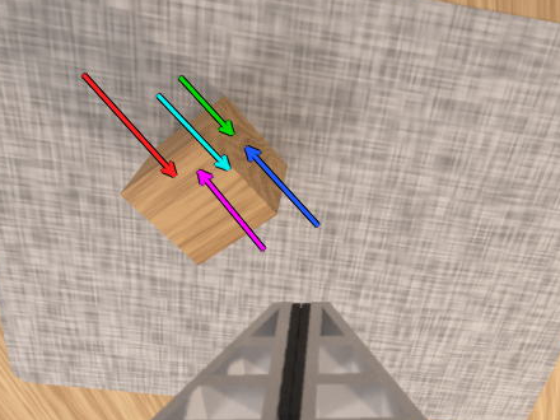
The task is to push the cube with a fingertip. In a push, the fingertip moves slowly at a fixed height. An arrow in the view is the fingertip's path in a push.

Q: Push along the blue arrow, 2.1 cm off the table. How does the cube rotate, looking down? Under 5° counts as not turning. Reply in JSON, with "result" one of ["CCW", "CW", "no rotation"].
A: {"result": "CCW"}
